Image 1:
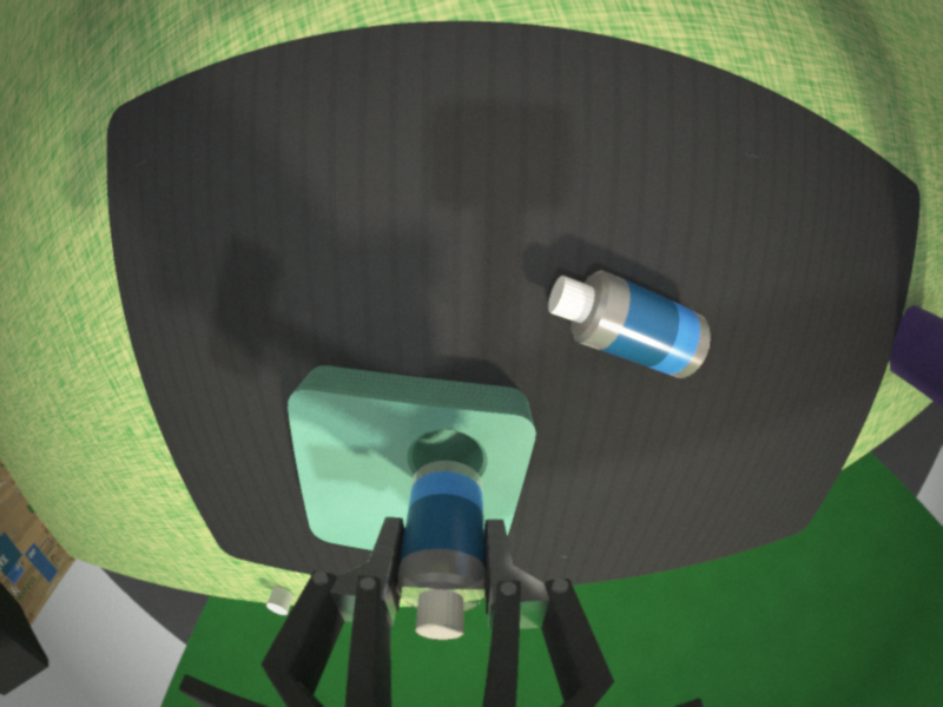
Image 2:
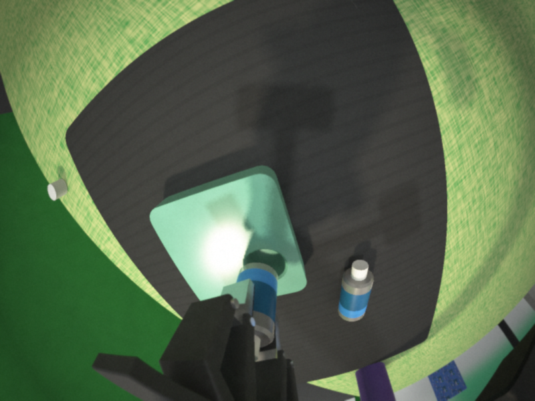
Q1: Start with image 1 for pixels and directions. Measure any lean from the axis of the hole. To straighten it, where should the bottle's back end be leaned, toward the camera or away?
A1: It should be leaned toward the camera.

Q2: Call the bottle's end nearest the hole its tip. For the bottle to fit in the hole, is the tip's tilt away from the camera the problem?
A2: No

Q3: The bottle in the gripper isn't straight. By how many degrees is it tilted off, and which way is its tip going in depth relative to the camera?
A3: 3°, tip toward the camera

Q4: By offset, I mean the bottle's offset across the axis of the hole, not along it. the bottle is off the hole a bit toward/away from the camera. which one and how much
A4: away, 5.4 mm

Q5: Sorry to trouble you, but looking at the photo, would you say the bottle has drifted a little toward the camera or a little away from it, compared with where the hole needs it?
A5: away
